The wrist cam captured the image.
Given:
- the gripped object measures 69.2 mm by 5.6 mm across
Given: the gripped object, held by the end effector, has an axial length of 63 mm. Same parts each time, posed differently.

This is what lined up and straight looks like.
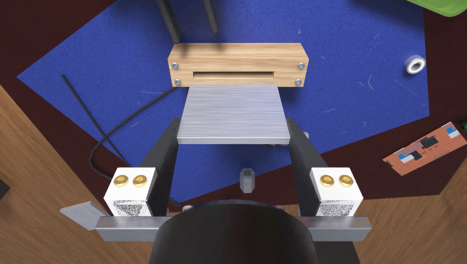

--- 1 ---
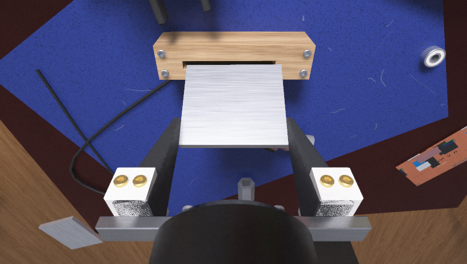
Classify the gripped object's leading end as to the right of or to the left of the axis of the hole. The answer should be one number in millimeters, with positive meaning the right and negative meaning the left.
4
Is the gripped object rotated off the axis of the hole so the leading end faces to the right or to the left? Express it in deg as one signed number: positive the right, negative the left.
0
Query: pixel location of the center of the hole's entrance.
[229, 65]

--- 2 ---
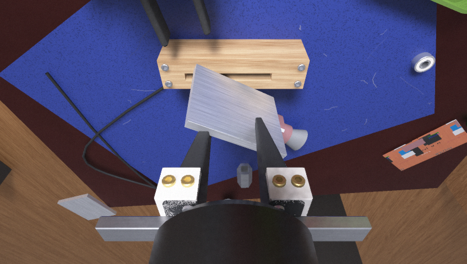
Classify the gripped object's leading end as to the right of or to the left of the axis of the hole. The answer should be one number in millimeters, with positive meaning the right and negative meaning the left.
6
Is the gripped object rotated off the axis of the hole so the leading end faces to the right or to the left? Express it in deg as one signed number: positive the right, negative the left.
-1
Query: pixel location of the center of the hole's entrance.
[228, 76]

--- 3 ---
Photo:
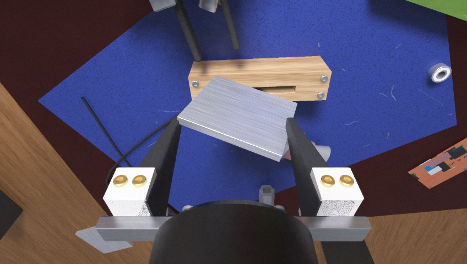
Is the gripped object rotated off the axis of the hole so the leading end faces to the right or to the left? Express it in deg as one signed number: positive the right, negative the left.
19
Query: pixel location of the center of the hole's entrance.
[254, 90]

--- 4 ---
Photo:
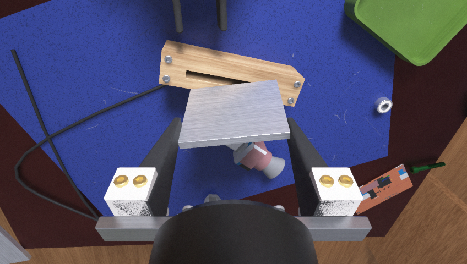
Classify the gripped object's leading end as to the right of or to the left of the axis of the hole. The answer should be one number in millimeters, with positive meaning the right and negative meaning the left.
2
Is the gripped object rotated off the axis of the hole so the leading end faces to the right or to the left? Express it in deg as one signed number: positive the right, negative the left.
8
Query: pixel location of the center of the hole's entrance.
[229, 82]

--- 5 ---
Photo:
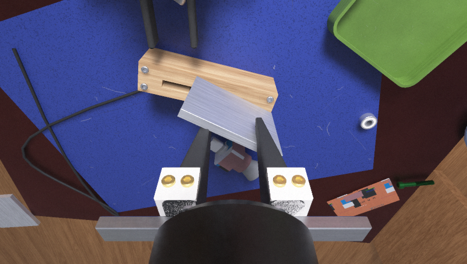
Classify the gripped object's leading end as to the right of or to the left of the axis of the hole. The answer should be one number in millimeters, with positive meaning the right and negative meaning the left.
26
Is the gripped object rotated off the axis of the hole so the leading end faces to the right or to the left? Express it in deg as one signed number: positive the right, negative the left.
2
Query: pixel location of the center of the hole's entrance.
[203, 93]

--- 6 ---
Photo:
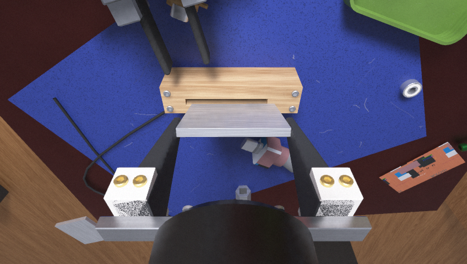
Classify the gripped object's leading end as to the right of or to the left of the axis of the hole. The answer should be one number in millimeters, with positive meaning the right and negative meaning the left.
6
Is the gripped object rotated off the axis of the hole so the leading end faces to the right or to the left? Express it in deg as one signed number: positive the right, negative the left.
0
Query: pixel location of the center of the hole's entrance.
[226, 102]

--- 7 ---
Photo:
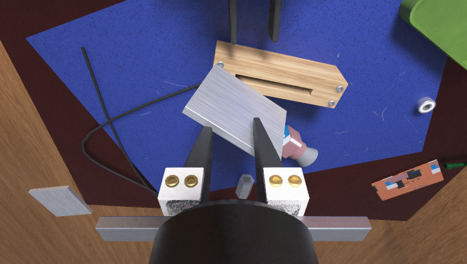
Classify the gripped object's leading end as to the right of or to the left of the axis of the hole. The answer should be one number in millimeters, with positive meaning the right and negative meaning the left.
-20
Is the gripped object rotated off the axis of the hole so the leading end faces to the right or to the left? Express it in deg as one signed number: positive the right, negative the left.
12
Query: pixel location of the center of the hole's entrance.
[274, 85]
